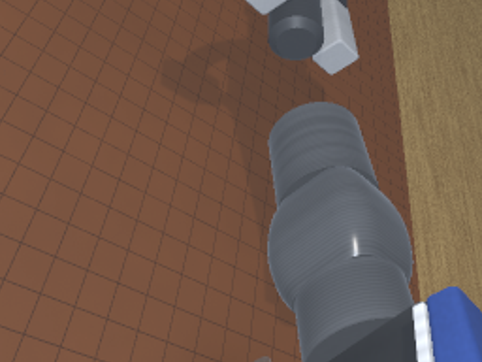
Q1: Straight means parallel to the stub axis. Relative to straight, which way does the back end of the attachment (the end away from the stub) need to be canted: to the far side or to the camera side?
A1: Far side
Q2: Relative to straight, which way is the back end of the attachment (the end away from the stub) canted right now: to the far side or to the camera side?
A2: Camera side
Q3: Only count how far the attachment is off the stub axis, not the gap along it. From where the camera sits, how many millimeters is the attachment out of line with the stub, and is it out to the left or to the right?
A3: 3.0 mm, to the right
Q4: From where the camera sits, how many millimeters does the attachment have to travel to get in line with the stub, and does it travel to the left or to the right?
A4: 3.0 mm, to the left
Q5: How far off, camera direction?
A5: 3.8 mm too far from the camera.
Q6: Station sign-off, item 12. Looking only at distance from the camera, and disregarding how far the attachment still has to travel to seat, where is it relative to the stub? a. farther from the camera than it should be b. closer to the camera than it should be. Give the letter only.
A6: a
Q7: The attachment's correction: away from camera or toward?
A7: Toward the camera.
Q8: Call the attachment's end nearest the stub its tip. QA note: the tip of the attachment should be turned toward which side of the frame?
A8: Right
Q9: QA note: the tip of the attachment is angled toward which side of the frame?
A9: Left
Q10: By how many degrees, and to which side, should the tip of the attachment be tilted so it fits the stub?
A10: 7° to the right
